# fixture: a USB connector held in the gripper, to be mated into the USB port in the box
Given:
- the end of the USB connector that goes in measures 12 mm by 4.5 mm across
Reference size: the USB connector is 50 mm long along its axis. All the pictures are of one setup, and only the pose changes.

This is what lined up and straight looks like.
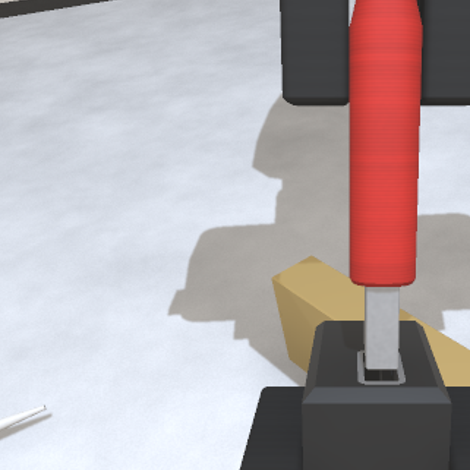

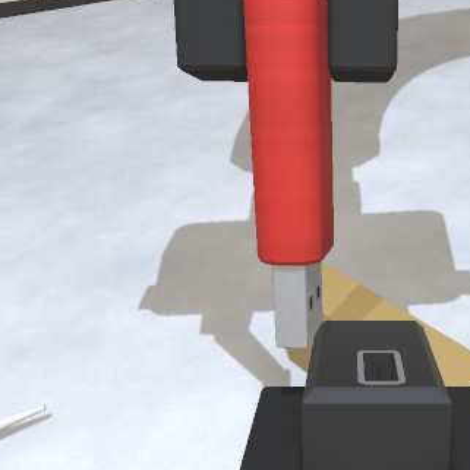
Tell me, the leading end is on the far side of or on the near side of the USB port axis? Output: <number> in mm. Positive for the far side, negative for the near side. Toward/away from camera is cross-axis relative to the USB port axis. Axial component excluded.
0.4
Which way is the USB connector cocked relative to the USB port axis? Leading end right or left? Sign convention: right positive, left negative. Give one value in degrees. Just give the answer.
1
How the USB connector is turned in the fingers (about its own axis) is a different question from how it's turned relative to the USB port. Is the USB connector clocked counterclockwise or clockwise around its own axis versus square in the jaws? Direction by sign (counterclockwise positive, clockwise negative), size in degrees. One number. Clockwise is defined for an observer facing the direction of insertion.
-8
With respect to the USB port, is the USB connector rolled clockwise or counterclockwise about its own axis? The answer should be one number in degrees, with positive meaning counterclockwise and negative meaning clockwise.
-8
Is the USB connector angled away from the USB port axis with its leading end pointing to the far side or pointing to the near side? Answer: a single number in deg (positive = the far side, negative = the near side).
3
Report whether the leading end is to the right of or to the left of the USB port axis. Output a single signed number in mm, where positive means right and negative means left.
-11.6
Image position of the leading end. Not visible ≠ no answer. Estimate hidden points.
(300, 334)
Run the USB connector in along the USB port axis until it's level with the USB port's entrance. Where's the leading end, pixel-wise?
(301, 365)
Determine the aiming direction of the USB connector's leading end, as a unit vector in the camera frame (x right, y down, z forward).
[0.01, 0.95, 0.31]
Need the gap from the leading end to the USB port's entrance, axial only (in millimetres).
4.9

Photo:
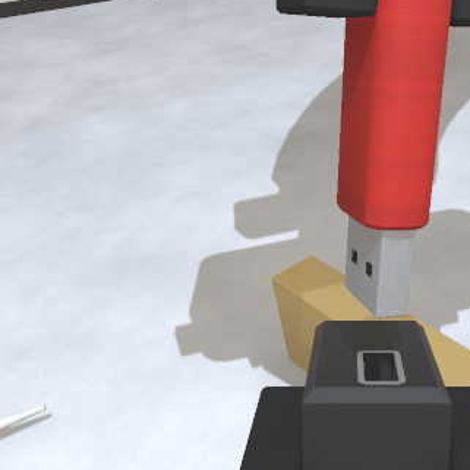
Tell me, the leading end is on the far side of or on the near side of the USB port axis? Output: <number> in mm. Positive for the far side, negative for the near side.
-3.5
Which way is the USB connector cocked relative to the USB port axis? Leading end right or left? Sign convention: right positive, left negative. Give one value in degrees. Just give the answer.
-4
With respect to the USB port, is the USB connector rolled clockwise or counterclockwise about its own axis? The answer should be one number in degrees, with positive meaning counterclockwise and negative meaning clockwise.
21
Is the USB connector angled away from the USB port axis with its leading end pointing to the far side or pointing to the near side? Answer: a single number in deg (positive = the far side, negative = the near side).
7
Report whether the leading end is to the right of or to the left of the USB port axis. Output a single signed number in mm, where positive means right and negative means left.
-0.9
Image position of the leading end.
(374, 301)
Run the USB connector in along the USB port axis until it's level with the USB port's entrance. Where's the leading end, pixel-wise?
(373, 374)
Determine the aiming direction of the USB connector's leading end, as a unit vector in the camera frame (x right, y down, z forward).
[-0.06, 0.92, 0.39]
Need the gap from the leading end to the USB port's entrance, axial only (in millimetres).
10.8

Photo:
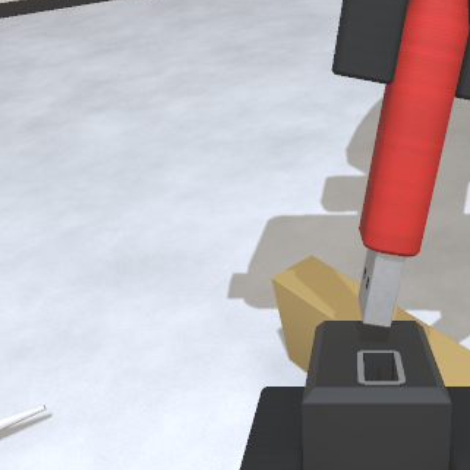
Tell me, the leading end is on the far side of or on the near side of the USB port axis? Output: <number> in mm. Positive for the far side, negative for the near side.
12.9
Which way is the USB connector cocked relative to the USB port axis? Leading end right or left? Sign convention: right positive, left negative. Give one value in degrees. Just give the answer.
-10
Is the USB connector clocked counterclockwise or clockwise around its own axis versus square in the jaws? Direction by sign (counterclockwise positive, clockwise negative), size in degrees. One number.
0
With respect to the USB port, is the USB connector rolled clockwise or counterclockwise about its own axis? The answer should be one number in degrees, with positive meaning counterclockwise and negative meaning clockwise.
4
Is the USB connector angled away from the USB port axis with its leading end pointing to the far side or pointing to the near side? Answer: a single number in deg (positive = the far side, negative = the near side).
4
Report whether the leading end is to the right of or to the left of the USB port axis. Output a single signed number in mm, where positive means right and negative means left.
-1.1
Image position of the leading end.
(373, 312)
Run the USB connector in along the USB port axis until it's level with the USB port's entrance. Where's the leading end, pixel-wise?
(372, 339)
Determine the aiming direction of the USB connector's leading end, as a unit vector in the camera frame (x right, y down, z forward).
[-0.18, 0.92, 0.35]
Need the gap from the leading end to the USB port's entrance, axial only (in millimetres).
4.6

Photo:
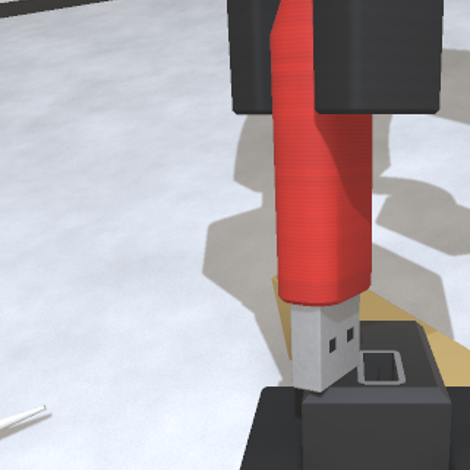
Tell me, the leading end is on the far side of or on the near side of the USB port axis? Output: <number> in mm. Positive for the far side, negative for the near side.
-4.4
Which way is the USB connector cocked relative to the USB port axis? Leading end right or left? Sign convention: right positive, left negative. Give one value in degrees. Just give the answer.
0
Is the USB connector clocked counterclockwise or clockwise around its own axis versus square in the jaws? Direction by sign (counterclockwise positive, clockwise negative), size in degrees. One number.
28
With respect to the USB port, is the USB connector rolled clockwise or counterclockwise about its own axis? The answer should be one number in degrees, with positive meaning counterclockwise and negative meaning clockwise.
-26
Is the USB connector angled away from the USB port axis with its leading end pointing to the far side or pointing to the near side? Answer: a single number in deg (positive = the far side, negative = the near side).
0
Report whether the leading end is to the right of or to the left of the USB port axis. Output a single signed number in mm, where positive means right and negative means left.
-7.5
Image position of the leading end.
(327, 376)
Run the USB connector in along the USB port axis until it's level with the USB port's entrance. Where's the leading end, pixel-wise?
(327, 377)
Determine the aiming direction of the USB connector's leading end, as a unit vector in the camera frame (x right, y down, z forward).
[0.00, 0.96, 0.27]
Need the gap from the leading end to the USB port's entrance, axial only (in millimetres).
0.2

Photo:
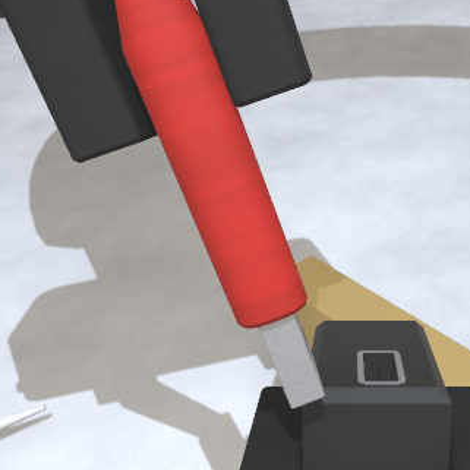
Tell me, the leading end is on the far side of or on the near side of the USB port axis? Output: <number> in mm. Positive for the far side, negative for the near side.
-9.5
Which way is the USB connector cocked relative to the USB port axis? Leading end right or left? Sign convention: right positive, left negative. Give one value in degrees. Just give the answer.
18
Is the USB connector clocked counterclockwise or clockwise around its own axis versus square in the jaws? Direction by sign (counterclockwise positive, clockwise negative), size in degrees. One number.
9
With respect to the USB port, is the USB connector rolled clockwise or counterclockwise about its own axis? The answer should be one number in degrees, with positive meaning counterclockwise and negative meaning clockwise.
9
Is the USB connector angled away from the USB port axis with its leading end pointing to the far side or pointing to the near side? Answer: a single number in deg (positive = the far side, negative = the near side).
6
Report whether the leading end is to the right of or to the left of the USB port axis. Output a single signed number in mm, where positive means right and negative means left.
-10.6
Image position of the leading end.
(304, 383)
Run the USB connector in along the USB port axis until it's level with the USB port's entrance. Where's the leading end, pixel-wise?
(304, 391)
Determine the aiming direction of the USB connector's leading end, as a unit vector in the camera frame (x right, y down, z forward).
[0.31, 0.88, 0.36]
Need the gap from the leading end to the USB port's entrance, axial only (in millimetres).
1.1

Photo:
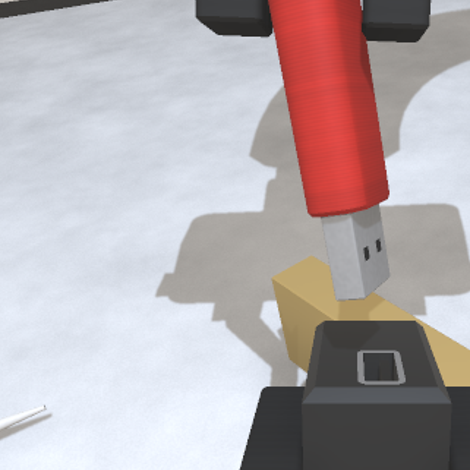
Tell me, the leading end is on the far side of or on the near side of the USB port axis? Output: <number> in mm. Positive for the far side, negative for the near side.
2.3
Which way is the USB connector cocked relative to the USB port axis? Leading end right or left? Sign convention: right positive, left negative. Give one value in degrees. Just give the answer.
10
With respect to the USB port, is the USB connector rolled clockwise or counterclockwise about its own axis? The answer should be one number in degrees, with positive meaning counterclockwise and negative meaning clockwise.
-21
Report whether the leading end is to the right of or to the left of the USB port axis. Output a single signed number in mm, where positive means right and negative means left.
-2.4
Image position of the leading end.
(364, 288)
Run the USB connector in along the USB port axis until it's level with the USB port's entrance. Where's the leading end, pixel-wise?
(364, 360)
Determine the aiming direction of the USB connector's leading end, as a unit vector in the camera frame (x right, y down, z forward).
[0.17, 0.95, 0.26]
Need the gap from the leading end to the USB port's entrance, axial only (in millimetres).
11.2

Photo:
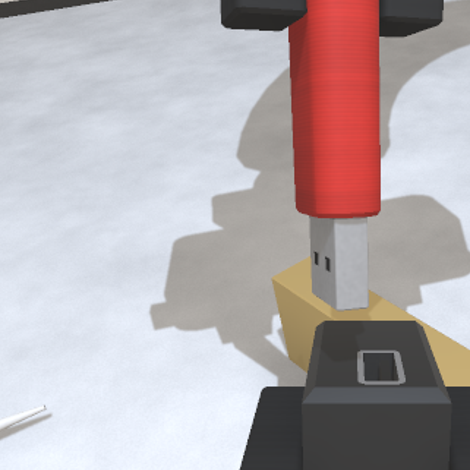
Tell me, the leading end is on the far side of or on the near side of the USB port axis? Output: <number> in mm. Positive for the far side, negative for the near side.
-3.3
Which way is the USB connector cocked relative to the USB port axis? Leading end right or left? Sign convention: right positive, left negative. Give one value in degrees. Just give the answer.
1
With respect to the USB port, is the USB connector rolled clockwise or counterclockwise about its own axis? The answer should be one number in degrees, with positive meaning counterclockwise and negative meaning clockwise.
19
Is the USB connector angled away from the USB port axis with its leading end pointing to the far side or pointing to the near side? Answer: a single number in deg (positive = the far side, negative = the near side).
-2
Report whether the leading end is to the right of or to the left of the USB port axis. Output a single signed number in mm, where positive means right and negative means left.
-5.9
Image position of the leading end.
(338, 300)
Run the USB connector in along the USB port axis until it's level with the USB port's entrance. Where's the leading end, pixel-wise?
(339, 374)
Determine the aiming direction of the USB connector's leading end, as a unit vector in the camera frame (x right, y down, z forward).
[0.02, 0.97, 0.24]
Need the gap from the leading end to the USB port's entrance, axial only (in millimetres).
10.8
